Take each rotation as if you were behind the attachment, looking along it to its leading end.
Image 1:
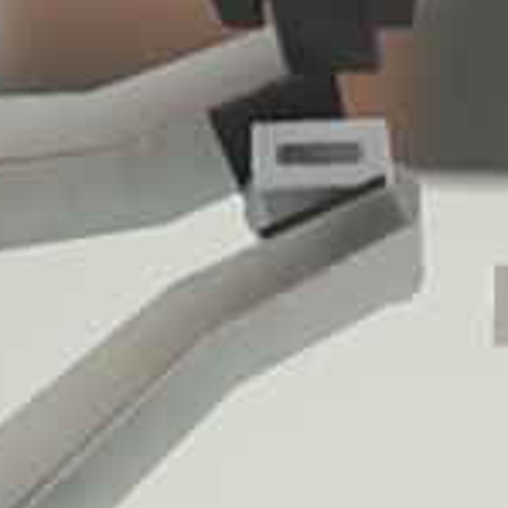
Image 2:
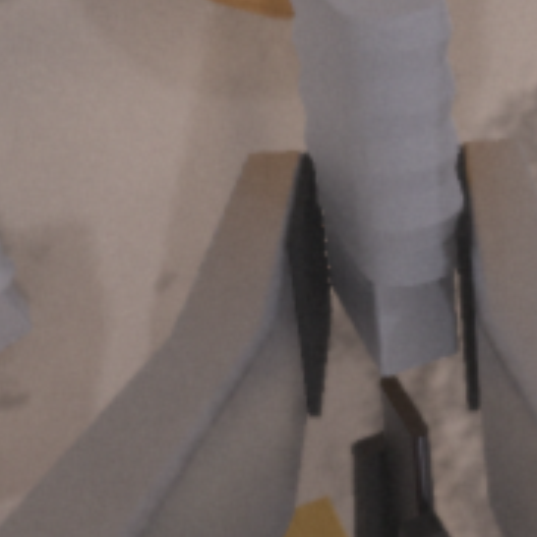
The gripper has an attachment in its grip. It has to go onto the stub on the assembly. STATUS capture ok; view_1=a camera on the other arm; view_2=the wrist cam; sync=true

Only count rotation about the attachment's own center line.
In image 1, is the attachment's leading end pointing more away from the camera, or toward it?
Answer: toward
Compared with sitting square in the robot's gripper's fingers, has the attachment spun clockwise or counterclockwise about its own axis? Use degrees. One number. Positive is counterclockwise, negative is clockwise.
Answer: +22
